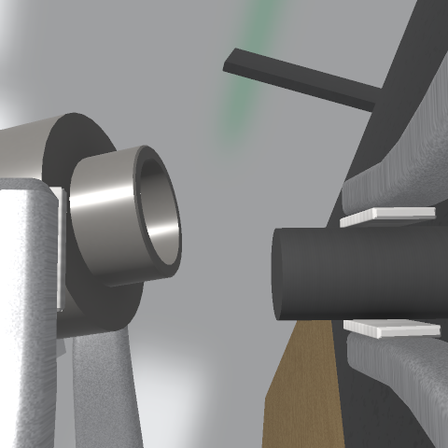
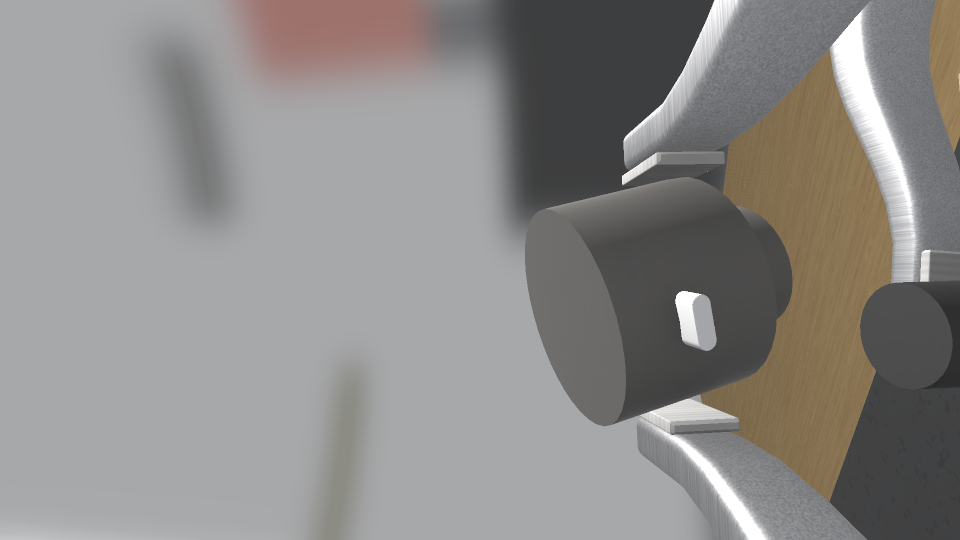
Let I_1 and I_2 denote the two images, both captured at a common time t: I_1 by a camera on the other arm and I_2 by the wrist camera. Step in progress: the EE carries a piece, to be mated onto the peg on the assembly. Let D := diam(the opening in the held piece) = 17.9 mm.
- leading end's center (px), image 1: (161, 211)
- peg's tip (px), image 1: (276, 274)
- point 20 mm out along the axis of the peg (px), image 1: (170, 275)
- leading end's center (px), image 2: (744, 265)
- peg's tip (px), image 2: (901, 335)
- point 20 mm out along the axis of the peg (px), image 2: (785, 339)
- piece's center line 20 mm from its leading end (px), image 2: (647, 293)
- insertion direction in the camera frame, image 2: [1.00, -0.03, 0.07]
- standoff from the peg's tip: 20.3 mm
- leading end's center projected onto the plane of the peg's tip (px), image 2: (849, 262)
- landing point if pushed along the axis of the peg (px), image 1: (284, 210)
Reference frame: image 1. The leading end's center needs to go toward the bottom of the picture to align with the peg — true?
yes
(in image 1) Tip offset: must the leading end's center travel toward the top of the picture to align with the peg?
no
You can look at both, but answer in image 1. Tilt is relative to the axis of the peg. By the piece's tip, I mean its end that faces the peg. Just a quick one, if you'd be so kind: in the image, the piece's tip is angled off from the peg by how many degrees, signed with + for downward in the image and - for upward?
-9°
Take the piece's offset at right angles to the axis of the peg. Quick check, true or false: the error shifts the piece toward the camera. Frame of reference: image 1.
True
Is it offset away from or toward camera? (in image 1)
Toward
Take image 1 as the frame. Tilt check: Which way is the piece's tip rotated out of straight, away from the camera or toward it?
The tip is rotated 12° toward the camera.
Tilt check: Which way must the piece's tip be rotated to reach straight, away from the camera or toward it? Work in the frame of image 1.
The tip must be rotated 12° away from the camera.
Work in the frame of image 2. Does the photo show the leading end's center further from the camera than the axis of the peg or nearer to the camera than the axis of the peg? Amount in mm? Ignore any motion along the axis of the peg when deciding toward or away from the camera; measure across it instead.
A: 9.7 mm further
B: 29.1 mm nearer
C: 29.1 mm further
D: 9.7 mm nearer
A
